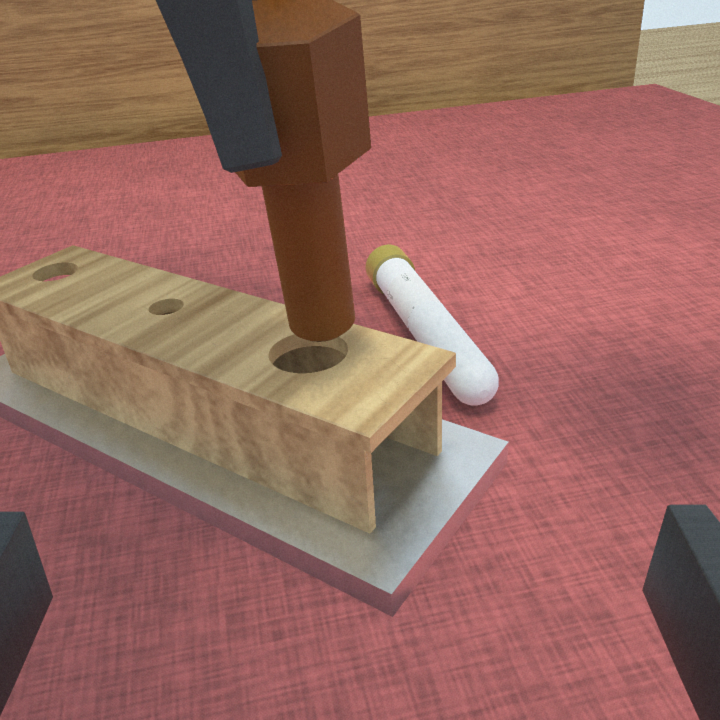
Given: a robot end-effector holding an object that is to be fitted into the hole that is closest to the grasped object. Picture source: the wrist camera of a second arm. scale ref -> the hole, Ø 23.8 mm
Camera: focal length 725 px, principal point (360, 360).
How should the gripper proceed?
Tilt the object's tail end 3° right and 9° away from the camera, pivoting on its leading end. Shift the object 5.1 mm left and 3.3 mm toward the camera. Then push it straight in.
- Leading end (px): (322, 324)
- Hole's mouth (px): (308, 351)
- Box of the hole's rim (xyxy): [268, 331, 348, 373]
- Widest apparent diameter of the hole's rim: 80 px
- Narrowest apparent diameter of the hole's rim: 41 px
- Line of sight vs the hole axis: 59°
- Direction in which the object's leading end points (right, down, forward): [0.09, 0.75, 0.66]
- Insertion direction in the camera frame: [0.06, 0.85, 0.53]
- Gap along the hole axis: 6.7 mm
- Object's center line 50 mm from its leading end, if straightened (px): (306, 157)
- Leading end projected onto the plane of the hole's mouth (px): (324, 344)
